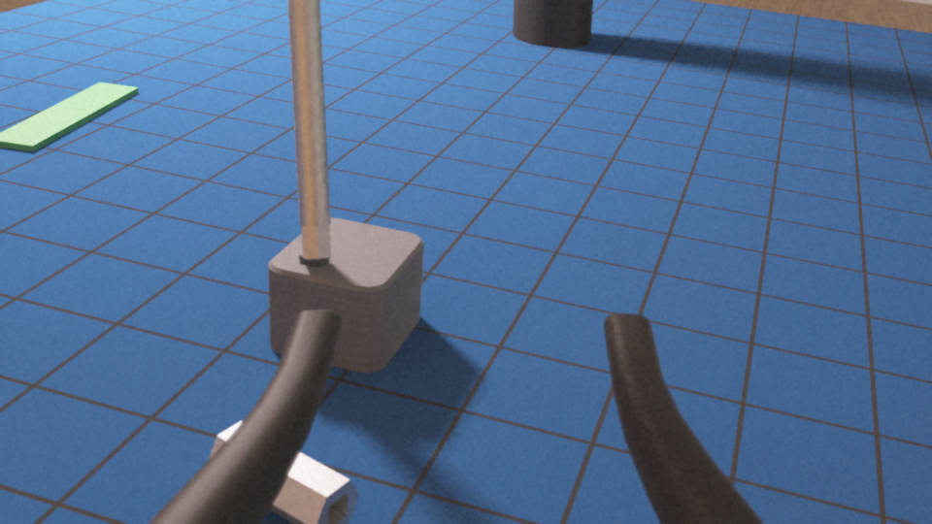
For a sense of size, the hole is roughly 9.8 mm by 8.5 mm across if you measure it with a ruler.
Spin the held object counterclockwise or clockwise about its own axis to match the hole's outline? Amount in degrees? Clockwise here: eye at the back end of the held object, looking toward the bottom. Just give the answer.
clockwise, 2.1 deg

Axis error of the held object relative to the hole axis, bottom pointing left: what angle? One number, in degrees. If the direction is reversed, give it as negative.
-3.2

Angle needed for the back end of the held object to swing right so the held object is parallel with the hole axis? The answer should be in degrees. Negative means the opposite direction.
+3.2

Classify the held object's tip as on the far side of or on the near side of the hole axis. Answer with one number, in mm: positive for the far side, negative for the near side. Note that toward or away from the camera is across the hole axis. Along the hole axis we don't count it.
-3

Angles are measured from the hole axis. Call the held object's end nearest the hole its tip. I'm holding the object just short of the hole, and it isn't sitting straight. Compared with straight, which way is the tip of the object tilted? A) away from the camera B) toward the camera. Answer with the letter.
B

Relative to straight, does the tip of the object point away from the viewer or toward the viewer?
toward

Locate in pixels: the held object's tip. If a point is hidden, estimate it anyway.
(316, 258)

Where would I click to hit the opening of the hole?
(315, 259)

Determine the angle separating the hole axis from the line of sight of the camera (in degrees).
63.4 deg

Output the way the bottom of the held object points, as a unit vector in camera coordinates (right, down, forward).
[0.03, 0.99, 0.11]

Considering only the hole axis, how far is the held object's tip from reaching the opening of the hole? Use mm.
2 mm

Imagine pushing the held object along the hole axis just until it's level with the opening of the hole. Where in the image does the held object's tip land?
(316, 264)

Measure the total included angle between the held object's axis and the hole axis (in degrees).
20.7 deg
